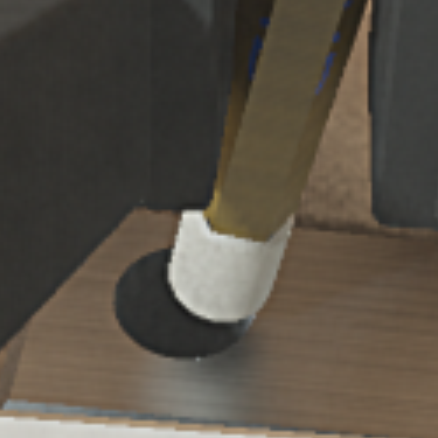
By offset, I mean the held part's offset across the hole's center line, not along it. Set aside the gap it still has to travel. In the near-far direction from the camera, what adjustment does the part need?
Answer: Move it farther from the camera.

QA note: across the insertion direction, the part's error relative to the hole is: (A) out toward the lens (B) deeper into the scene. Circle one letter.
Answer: A

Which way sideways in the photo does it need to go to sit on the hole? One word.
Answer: left

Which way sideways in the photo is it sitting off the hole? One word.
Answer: right

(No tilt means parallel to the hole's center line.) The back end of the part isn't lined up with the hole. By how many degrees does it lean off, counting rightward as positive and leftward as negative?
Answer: +5.7°

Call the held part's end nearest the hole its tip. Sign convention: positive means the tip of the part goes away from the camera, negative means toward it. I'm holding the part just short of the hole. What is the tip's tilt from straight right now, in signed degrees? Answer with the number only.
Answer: 7.0
